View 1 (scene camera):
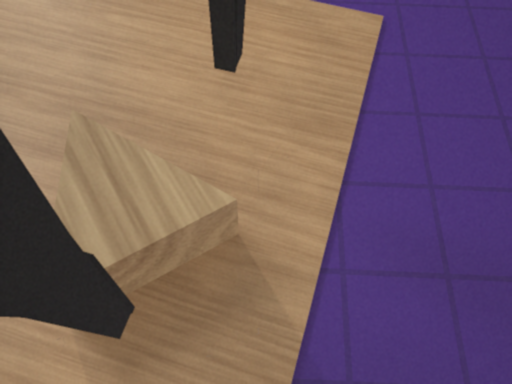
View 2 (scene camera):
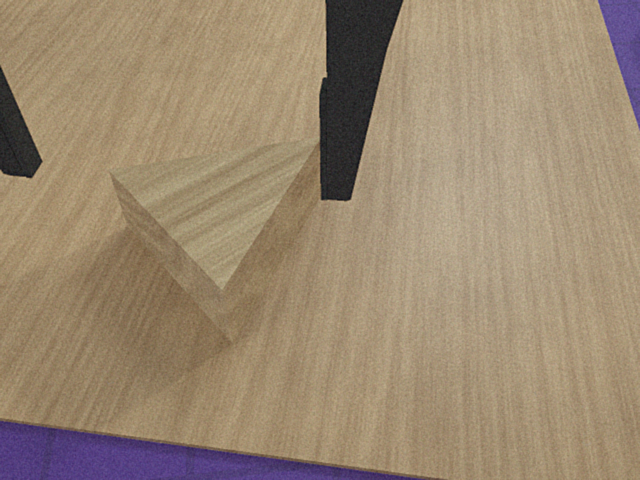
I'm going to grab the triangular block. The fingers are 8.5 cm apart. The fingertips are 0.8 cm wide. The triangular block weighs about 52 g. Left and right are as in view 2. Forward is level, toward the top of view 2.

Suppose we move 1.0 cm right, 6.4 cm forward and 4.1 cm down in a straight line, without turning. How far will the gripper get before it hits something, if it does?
All the way
